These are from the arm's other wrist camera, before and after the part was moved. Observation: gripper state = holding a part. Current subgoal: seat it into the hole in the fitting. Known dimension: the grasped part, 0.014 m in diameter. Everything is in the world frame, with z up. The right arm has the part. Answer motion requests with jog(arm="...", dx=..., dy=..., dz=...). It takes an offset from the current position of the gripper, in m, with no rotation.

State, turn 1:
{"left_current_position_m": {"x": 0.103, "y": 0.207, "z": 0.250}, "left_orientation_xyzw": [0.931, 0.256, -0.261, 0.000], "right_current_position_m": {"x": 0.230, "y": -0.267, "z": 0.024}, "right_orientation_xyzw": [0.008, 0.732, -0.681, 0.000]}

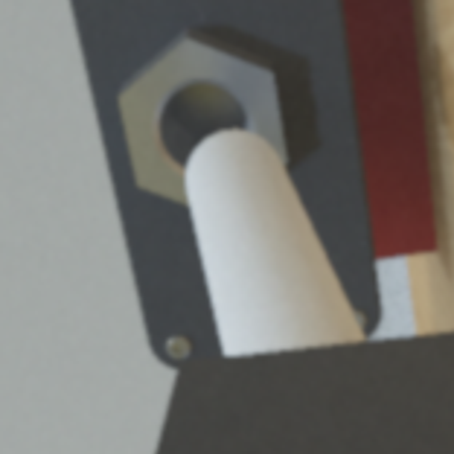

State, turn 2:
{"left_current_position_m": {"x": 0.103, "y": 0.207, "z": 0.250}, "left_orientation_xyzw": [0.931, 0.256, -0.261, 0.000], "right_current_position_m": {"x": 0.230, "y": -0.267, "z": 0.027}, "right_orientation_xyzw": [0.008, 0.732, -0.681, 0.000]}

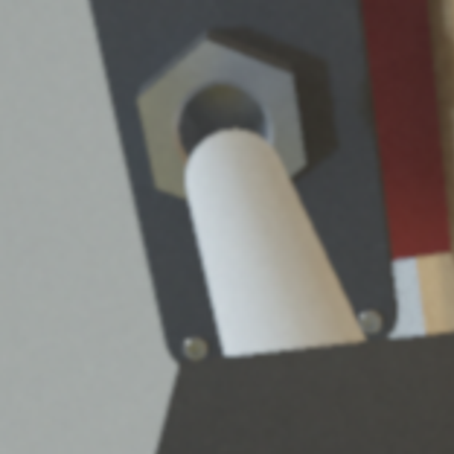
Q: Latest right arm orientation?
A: [0.008, 0.732, -0.681, 0.000]
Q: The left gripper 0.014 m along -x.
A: jog(arm="left", dx=-0.014, dy=0.000, dz=0.000)
